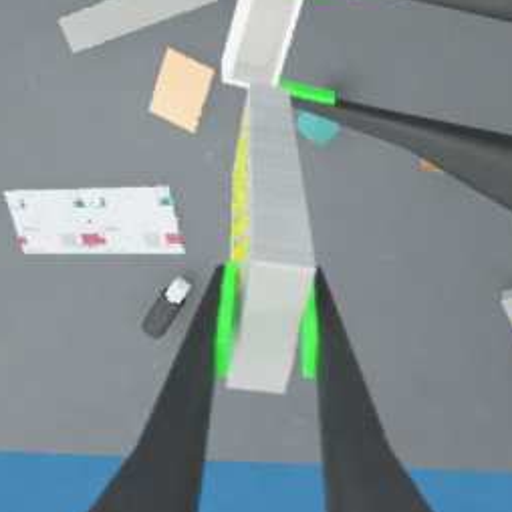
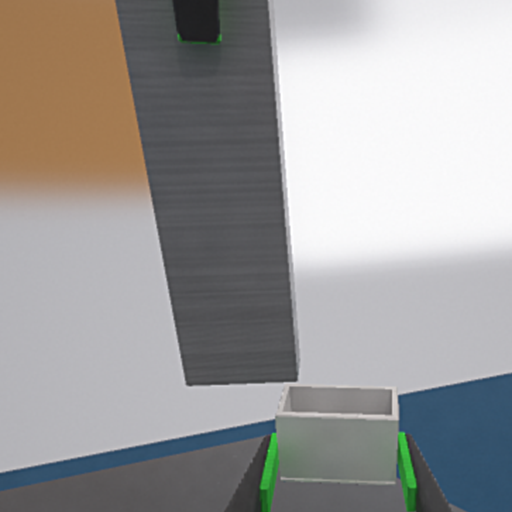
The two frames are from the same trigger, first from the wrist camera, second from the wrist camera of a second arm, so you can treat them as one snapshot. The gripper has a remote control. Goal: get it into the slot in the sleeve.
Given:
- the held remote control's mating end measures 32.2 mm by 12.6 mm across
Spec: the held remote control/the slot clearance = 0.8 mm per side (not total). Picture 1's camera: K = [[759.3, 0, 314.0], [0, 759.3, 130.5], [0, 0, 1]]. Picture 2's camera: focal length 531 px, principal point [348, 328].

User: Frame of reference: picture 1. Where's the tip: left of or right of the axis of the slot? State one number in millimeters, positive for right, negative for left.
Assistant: -6.1

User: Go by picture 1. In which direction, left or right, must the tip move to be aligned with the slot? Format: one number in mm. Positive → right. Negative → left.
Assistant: 6.1

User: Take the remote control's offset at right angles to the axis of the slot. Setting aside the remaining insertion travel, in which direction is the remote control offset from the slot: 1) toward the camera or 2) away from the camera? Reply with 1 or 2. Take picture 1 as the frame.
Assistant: 2

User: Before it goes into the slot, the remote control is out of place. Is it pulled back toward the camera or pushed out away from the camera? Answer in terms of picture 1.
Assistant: Pushed out

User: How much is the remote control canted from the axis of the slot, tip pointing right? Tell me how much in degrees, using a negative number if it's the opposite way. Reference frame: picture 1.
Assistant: 2

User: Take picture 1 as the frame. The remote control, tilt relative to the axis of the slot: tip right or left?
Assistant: Right

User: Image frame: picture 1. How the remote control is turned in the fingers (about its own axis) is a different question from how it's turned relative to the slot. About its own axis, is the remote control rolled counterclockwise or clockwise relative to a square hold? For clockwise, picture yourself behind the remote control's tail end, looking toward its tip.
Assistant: Clockwise

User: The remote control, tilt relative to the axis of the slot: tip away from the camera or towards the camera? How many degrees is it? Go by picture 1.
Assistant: Towards, 1 degree

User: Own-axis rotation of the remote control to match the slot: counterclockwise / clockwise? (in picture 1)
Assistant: Clockwise

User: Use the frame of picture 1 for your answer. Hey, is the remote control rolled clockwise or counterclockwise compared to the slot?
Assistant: Counterclockwise

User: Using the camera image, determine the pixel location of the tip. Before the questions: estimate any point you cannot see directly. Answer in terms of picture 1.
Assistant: [260, 128]

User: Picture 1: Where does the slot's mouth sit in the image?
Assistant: [263, 37]

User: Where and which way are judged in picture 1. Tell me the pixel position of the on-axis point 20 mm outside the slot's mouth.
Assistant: [267, 54]

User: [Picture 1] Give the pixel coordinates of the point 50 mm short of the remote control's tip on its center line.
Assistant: [263, 200]

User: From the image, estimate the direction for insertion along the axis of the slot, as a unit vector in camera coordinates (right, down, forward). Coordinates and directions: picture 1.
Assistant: [-0.12, -0.38, 0.92]

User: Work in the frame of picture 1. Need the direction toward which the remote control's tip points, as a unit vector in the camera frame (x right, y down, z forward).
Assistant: [-0.08, -0.40, 0.91]

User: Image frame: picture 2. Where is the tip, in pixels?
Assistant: [245, 374]

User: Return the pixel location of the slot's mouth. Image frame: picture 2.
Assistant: [338, 400]

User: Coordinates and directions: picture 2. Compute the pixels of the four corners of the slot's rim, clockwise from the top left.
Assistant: [289, 386], [391, 389], [392, 415], [282, 411]

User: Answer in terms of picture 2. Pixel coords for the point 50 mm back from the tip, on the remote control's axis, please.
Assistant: [224, 206]

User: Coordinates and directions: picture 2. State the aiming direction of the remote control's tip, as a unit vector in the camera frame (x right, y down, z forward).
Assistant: [0.03, 0.90, 0.43]

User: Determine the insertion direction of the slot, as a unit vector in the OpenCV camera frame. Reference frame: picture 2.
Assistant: [0.00, 0.89, 0.46]

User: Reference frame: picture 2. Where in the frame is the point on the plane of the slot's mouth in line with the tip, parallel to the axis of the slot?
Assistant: [249, 408]

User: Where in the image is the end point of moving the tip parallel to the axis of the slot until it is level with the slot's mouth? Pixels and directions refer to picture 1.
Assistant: [258, 115]
